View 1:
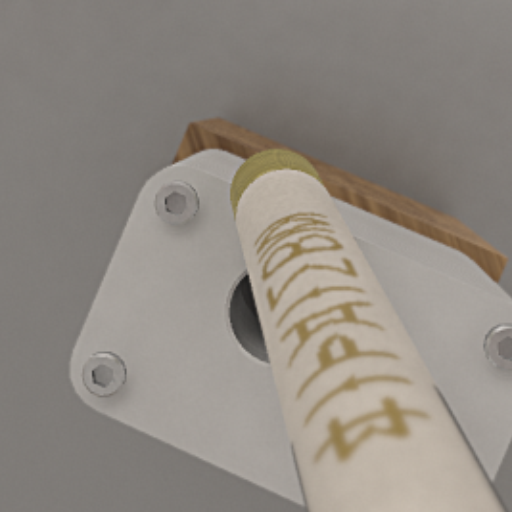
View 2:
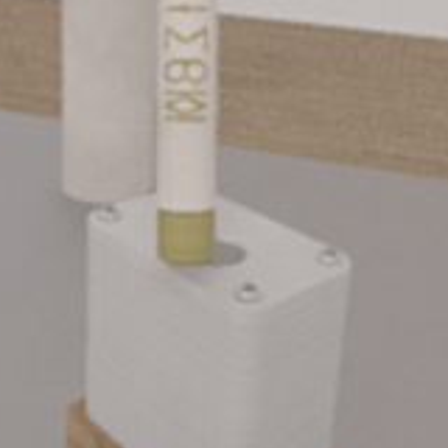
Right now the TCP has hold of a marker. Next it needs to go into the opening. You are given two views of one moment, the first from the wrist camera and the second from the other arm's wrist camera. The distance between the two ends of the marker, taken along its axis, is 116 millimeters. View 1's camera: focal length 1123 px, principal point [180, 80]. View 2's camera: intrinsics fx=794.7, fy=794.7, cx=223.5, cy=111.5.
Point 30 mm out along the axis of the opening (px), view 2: [222, 129]
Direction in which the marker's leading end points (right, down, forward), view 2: [-0.01, 1.00, 0.05]
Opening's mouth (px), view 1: [280, 314]
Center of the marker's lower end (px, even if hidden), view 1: [275, 191]
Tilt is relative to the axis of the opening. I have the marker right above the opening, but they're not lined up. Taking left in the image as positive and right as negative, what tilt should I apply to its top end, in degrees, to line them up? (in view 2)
-3°
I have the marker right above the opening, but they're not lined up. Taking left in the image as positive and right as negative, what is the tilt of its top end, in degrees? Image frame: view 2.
3°
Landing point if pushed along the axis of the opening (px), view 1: [276, 188]
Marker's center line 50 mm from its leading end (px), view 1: [334, 341]
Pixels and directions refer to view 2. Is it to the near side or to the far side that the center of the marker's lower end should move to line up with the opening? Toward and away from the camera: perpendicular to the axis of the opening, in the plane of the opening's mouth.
Far side
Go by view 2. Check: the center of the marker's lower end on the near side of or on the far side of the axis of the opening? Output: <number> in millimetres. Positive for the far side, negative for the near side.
-16
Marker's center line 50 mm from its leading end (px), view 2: [187, 23]
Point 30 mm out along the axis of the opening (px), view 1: [275, 363]
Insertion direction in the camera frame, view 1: [0.11, 0.02, 0.99]
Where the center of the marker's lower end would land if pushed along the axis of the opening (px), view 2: [184, 284]
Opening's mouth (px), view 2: [215, 250]
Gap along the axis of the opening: 6 mm
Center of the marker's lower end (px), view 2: [185, 260]
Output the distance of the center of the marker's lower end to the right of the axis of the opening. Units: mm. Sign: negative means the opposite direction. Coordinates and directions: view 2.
-7
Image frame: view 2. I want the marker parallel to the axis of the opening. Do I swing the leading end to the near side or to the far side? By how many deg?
Far side, 14°
